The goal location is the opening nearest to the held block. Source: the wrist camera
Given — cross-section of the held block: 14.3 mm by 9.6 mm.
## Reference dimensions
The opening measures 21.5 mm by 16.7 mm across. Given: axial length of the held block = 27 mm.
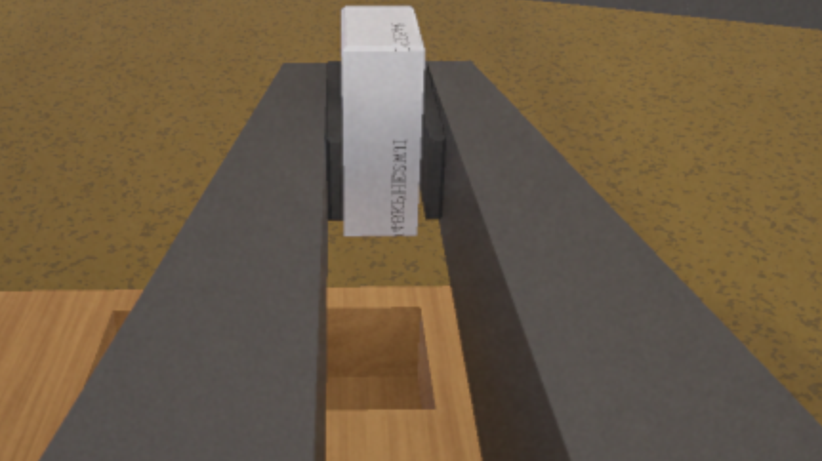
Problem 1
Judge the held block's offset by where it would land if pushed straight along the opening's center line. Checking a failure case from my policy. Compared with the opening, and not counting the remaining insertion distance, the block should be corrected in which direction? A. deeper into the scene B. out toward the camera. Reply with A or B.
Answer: A
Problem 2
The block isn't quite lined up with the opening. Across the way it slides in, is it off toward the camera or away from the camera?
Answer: toward
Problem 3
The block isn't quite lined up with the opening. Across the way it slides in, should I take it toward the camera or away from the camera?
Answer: away
